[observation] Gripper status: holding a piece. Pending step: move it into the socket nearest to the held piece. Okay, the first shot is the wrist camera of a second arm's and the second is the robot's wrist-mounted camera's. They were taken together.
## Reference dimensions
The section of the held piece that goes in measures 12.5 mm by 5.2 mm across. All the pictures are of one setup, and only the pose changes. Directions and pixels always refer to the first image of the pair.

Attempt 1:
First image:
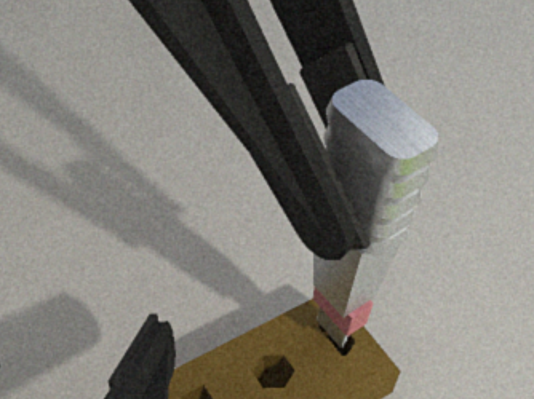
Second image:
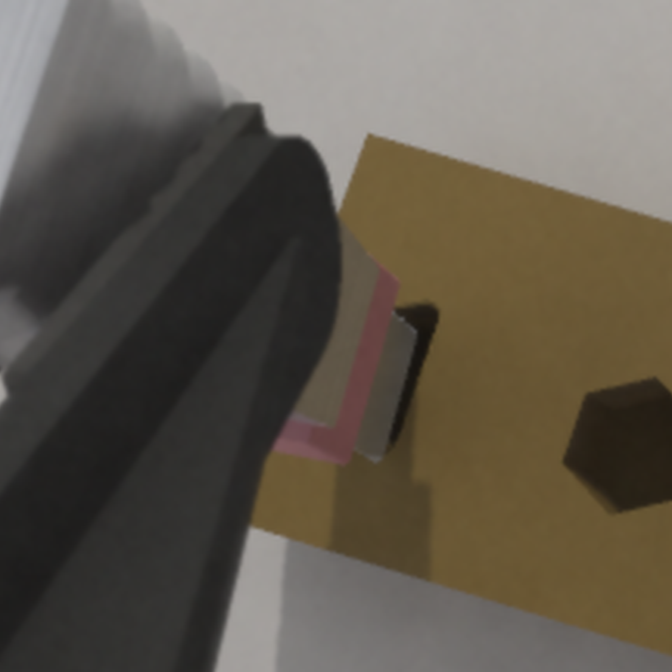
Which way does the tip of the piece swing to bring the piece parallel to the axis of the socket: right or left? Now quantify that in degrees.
3° right

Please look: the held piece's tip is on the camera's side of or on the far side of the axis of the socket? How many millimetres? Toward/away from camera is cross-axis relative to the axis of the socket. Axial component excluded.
1.5 mm to the far side

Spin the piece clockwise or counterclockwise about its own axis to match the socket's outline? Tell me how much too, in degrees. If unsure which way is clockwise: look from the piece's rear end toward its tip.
6° clockwise

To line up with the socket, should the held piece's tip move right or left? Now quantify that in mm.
1.5 mm right

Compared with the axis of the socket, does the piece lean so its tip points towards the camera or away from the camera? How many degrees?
3° away
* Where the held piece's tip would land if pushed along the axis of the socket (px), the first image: (334, 331)
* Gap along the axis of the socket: 0.6 mm

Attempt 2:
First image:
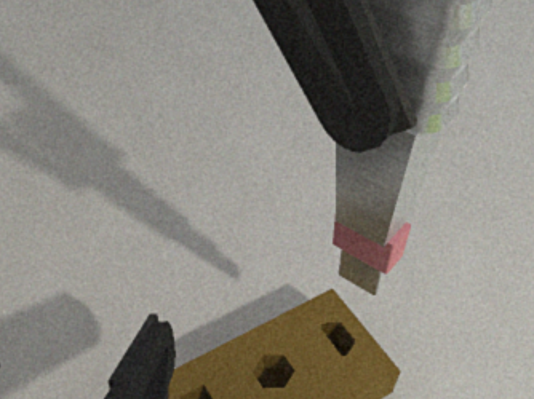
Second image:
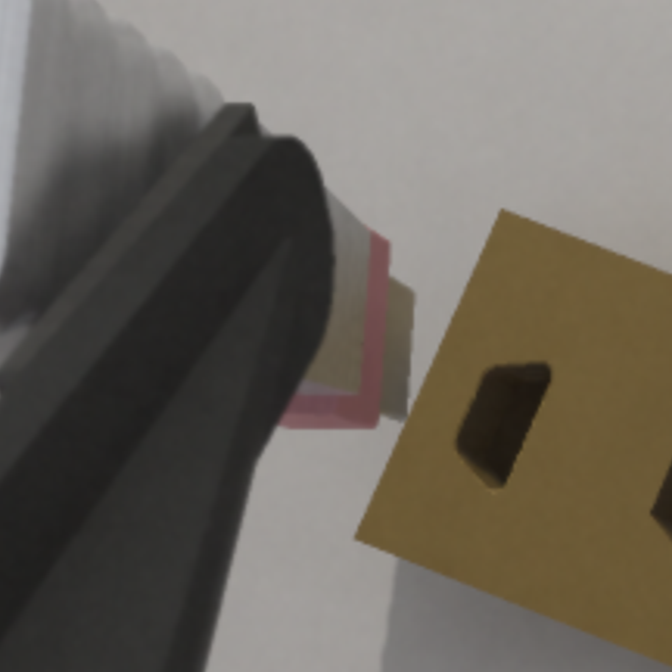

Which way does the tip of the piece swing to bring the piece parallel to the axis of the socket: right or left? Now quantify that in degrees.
0°

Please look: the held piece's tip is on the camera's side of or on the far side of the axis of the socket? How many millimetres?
2.0 mm to the far side

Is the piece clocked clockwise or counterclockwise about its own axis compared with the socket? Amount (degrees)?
21° counterclockwise

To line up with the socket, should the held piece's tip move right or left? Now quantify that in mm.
3.8 mm left

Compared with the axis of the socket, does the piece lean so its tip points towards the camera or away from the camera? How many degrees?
0°
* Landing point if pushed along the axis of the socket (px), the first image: (351, 332)
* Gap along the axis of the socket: 27.0 mm
